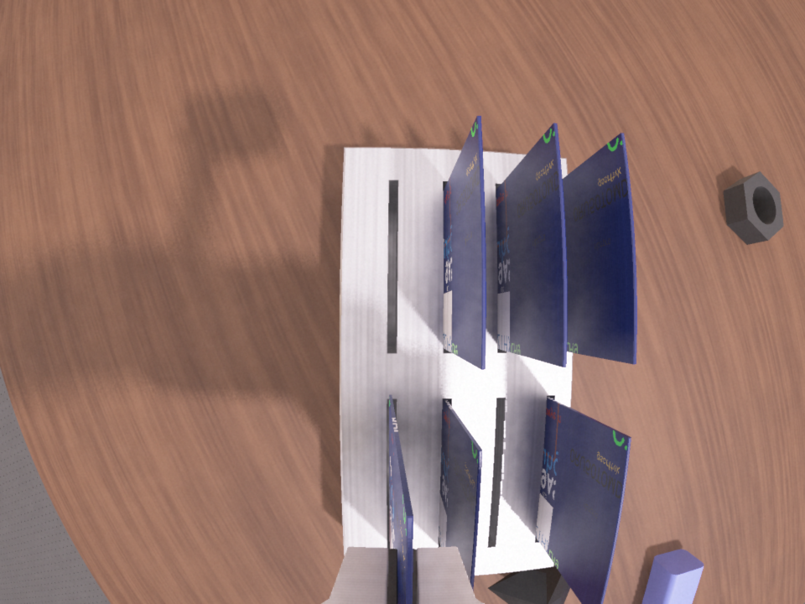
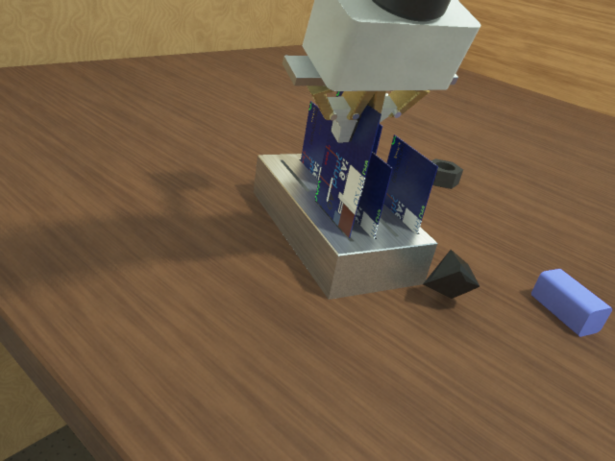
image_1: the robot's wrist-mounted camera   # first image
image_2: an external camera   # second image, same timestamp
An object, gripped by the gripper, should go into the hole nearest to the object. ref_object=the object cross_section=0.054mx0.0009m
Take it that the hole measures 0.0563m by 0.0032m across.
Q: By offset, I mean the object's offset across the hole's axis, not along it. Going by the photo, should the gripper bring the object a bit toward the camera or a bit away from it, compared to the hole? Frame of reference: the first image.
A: A bit away from the camera, 2.6 mm.
